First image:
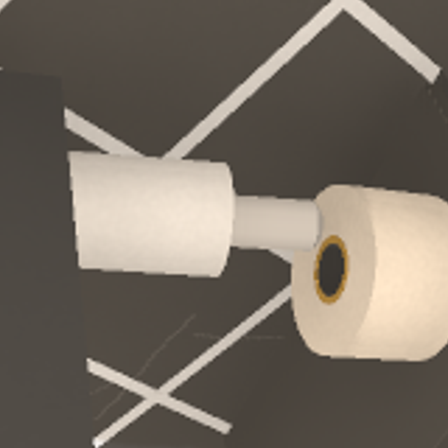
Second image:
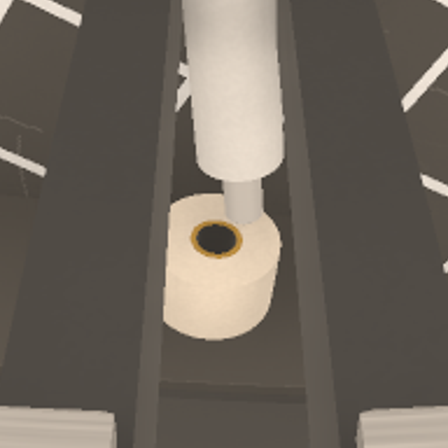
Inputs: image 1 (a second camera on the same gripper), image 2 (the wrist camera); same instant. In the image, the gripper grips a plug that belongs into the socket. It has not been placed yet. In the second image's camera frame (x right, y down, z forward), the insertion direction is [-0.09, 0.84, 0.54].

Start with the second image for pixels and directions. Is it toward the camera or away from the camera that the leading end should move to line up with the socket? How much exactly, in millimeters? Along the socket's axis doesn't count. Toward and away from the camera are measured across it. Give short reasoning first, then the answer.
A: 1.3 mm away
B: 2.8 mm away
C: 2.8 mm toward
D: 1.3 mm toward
The second image: leading end at x=244, y=216, socket at x=216, y=239
The first image: leading end at x=317, y=226, socket at x=331, y=269
Let g be the gap along the axis, d the offset away from the second image's camera, and s the offset to the right in the second image
s ≈ 3.6 mm
In the second image it looks 3.8 mm out along the axis: 0.68 g + 0.74 d - 0.01 s = 3.8
In the first image it looks -4.5 mm across the axis (down is positive): -0.75 d - 0.66 s = -4.5
Solving: g = 2.6 mm, d = 2.8 mm
Final answer: C

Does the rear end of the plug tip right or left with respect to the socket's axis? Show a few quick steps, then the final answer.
Leading end at x=244, y=216
30 mm back along its center line: x=231, y=36
If it were straight, that would be at x=268, y=53
The difference has a component of 38.2 px left
At about 7.78 px/mm, that's 38.2 / 7.78 = 4.9 mm
Its rear end leans asin(4.9 / 30) = 9° that way, so its leading end points right
Final answer: Left

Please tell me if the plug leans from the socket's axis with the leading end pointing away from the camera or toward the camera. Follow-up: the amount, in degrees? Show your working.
If it were straight, the plug would be seen about 44° from end-on
It's seen about 51° from end-on
Its rear end leans 51 - 44 = 7° away from the camera, so its leading end points toward the camera
Final answer: 7° toward
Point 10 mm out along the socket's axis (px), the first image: x=250, y=262
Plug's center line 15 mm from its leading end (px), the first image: x=183, y=217
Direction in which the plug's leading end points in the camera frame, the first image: [1.00, 0.07, 0.02]
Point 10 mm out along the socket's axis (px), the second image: x=222, y=190
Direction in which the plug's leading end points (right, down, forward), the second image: [0.07, 0.90, 0.44]
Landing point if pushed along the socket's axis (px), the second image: x=242, y=228
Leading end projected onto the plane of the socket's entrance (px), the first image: x=338, y=229

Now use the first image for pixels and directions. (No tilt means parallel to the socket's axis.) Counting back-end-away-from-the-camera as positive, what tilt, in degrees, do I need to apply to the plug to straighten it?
-11 degrees
